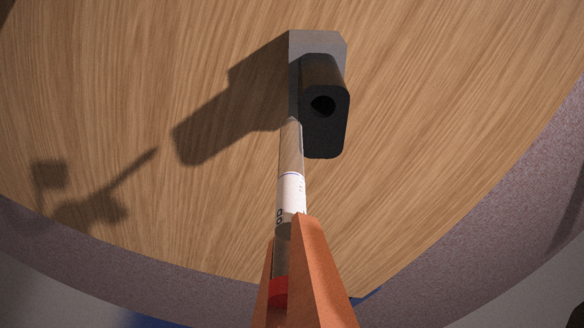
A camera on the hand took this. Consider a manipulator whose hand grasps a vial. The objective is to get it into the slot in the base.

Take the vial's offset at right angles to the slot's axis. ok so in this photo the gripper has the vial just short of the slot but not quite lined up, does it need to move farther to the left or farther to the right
farther to the right

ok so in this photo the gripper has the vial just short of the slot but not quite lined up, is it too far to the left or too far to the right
too far to the left
